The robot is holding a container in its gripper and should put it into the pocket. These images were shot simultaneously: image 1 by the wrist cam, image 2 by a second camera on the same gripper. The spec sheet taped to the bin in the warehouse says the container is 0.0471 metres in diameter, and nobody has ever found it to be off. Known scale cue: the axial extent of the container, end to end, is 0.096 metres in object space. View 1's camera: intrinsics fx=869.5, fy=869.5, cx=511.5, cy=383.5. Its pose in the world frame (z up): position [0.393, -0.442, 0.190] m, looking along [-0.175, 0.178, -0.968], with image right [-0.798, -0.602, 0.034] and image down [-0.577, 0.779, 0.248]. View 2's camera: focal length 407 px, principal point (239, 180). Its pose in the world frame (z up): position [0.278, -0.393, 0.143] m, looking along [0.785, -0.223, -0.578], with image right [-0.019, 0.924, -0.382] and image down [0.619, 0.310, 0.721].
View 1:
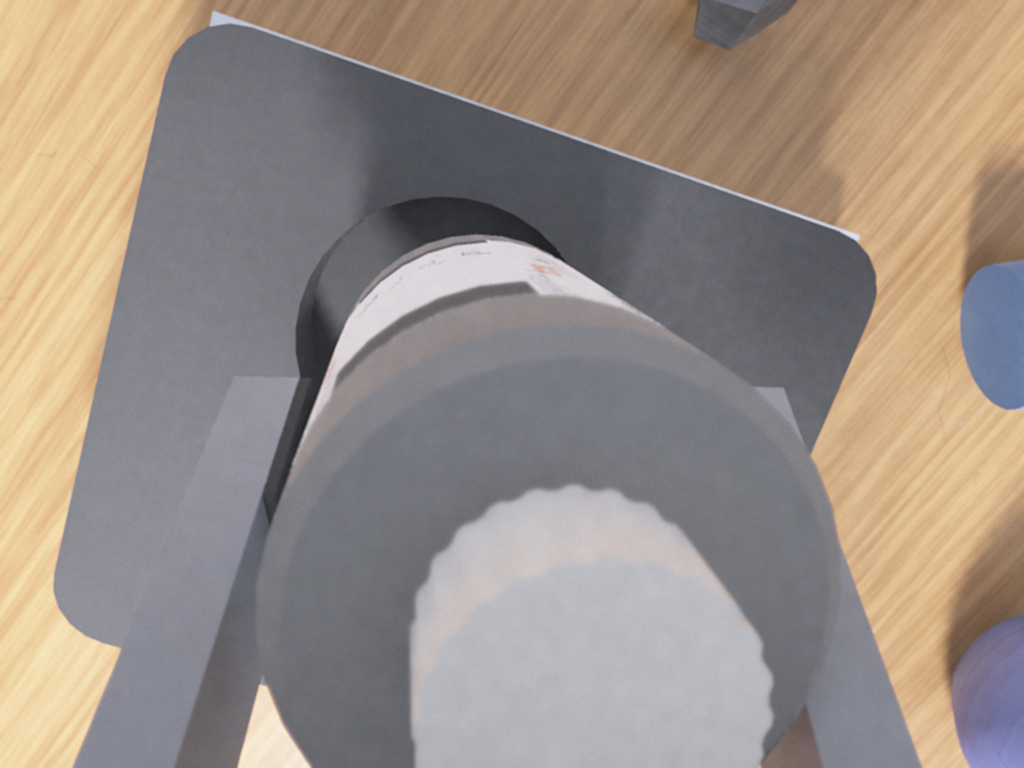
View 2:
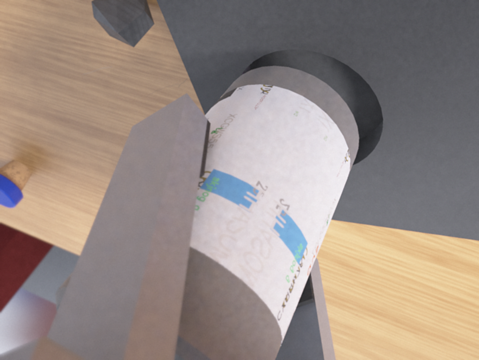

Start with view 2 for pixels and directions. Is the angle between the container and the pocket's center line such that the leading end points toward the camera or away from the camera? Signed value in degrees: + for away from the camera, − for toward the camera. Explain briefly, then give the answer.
If it were straight, the container would be seen about 45° from end-on
It's seen about 42° from end-on
Its back end leans 45 - 42 = 3° toward the camera, so its leading end points away from the camera
Answer: 3
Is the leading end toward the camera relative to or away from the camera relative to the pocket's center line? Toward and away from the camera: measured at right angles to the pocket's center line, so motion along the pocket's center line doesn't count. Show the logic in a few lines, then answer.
View 2: leading end at (288, 127), pocket at (304, 117)
View 1: leading end at (477, 373), pocket at (444, 347)
Let g be the gap along the axis, d the offset away from view 2's camera, and s the offset to the right in view 2
s ≈ -3.3 mm
In view 2 it looks 5.1 mm out along the axis: 0.68 g + 0.73 d + 0.01 s = 5.1
In view 1 it looks 6.3 mm across the axis (right is positive): -0.81 d - 0.59 s = 6.3
Solving: g = 13.3 mm, d = -5.4 mm
Answer: Toward
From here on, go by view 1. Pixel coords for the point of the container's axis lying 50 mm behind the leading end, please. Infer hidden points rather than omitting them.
(511, 475)
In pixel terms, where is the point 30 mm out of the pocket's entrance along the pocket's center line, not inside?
(436, 389)
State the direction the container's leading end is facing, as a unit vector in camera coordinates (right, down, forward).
[-0.12, -0.25, 0.96]
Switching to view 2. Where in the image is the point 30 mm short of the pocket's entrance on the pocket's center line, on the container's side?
(277, 177)
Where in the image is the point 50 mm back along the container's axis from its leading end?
(220, 241)
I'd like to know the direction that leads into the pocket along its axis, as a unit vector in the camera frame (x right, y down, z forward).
[0.38, -0.72, 0.58]
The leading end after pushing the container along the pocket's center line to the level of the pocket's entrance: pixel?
(300, 103)
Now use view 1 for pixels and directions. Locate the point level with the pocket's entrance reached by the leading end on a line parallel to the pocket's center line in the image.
(477, 356)
